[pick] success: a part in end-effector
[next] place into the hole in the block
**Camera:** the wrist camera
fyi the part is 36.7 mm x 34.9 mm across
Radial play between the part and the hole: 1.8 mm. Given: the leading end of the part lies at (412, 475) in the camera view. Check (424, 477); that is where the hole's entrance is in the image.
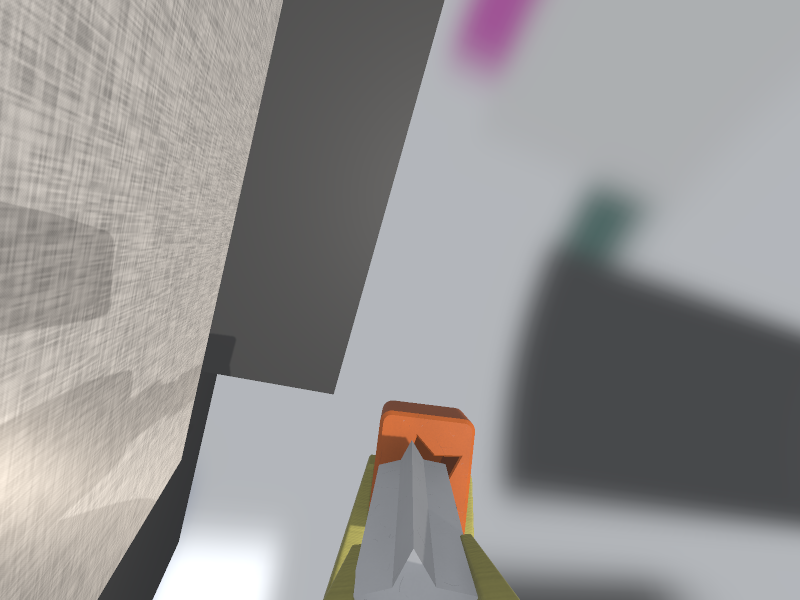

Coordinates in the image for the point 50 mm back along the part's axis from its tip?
(413, 525)
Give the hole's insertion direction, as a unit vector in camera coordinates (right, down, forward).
[-0.03, 0.09, 1.00]
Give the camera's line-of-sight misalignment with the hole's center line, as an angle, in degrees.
21°
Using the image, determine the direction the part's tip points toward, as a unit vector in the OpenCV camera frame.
[0.01, 0.06, 1.00]
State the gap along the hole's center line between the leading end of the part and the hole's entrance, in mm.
3.3 mm
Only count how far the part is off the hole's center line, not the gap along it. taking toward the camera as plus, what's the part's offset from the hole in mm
+3.5 mm
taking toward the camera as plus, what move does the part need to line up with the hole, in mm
-3.5 mm
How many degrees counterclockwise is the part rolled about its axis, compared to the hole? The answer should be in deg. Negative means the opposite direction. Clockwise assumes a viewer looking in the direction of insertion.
-10
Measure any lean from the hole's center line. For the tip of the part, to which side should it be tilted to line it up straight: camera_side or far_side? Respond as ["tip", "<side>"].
["tip", "far_side"]
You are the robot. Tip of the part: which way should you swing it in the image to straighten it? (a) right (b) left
b
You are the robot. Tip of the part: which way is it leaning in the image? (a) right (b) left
a
